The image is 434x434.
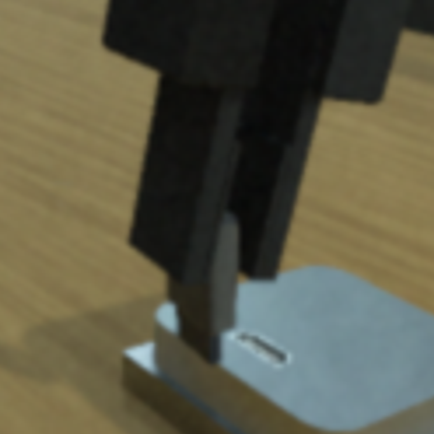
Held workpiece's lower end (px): [202, 348]
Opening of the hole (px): [262, 347]
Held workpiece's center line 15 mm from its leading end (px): [200, 289]
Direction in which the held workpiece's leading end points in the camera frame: [0.03, 0.84, 0.54]
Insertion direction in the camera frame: [-0.09, 0.88, 0.46]
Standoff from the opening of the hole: 1 mm
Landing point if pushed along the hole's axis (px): [201, 353]
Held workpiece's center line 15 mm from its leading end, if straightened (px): [209, 286]

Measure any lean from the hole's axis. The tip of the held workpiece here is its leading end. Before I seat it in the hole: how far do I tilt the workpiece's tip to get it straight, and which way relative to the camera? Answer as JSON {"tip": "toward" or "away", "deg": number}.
{"tip": "toward", "deg": 6}

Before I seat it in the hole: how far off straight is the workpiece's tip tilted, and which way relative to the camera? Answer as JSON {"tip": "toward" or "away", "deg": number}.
{"tip": "away", "deg": 6}

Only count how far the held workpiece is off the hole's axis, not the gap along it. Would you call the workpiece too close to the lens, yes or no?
Yes

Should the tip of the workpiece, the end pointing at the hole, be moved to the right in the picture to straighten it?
No

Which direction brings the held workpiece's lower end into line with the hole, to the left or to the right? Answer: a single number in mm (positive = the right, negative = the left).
13
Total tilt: 9°
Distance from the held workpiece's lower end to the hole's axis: 15 mm
